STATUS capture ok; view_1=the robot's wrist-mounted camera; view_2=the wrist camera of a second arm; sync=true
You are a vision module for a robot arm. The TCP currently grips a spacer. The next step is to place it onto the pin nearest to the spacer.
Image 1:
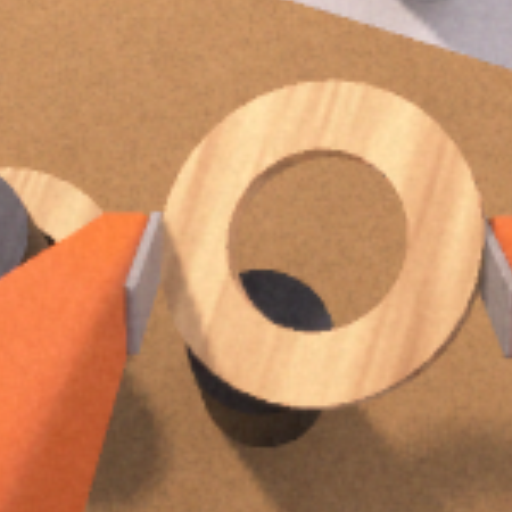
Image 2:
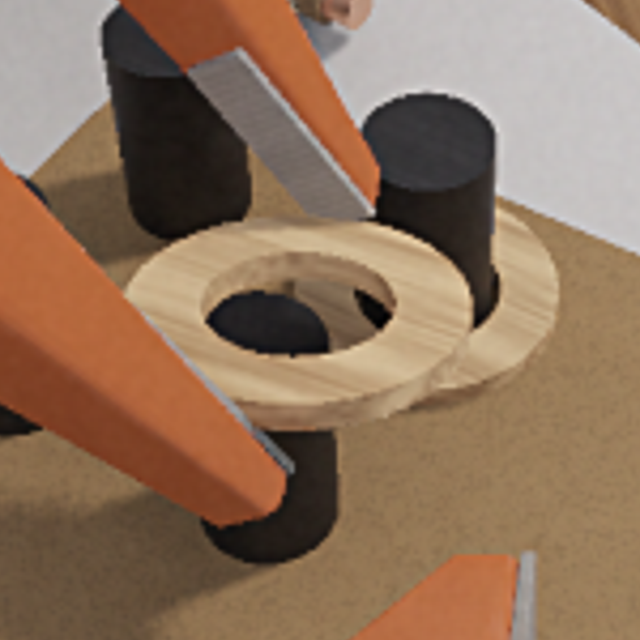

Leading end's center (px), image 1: [323, 246]
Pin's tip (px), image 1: [260, 341]
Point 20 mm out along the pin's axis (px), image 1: [257, 310]
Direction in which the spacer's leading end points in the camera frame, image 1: [0.28, 0.35, 0.89]
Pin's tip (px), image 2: [252, 349]
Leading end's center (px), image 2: [299, 329]
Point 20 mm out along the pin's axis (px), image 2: [241, 252]
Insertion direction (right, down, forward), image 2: [-0.06, 0.64, 0.77]
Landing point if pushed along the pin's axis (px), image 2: [305, 408]
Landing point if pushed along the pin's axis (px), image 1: [320, 276]

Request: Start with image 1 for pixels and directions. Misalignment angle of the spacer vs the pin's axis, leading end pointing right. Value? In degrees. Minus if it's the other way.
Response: 16

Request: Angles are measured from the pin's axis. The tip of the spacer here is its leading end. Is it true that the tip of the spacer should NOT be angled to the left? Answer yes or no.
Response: no

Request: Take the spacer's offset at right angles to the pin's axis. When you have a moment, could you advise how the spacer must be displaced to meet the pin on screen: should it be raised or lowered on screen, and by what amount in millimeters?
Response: Lowered, 9.6 mm

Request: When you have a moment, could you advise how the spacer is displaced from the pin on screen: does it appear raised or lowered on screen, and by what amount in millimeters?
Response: Raised, 9.6 mm

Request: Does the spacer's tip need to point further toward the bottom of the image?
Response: Yes

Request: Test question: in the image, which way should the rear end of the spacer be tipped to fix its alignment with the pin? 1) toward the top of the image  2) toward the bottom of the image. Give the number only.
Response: 1
